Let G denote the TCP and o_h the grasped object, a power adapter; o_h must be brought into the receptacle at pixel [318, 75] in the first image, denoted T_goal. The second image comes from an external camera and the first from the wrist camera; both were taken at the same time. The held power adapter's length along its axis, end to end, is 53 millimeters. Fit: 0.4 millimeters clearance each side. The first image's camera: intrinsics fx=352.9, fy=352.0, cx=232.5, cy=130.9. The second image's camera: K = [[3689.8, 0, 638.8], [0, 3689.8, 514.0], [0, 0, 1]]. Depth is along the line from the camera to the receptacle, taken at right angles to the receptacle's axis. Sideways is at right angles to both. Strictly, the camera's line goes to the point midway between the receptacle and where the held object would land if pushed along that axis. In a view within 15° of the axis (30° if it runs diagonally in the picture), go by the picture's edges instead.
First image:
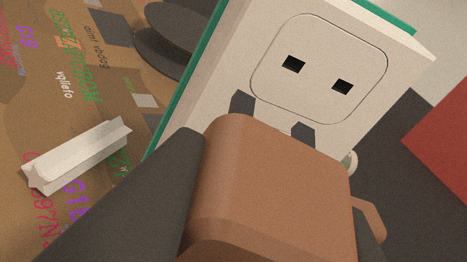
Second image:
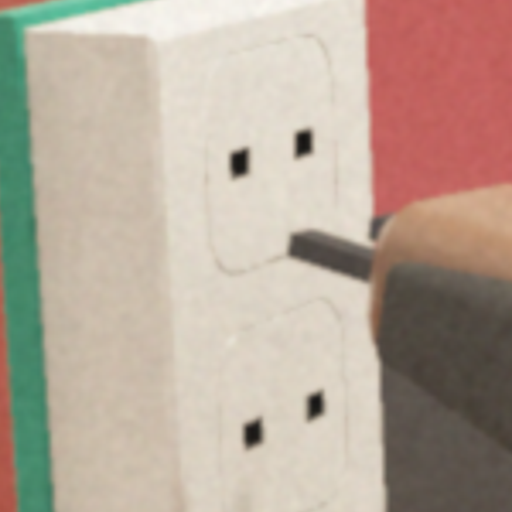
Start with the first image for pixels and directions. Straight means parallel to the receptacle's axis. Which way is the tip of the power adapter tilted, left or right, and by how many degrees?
Right, 14 degrees

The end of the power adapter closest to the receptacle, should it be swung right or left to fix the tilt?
It should be swung left.

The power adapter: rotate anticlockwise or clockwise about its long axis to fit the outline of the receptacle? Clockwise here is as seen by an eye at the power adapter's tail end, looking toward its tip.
Anticlockwise

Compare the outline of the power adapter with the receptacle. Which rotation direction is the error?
Clockwise

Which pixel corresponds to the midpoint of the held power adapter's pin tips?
(274, 112)

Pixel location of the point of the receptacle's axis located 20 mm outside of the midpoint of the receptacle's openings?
(335, 107)

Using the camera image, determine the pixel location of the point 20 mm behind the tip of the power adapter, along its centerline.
(270, 161)

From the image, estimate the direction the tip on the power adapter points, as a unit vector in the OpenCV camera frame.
[0.14, -0.70, 0.70]

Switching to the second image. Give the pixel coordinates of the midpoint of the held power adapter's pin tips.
(338, 233)

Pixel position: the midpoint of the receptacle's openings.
(272, 153)

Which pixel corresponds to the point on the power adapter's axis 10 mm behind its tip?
(389, 250)

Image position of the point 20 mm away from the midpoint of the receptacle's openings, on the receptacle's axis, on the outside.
(380, 158)

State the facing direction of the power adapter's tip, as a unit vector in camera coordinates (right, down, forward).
[-0.84, -0.30, 0.45]

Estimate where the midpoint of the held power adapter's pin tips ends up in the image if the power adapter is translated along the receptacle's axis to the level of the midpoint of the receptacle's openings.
(223, 227)

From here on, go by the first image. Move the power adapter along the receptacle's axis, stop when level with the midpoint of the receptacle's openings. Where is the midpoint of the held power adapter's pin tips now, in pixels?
(264, 78)
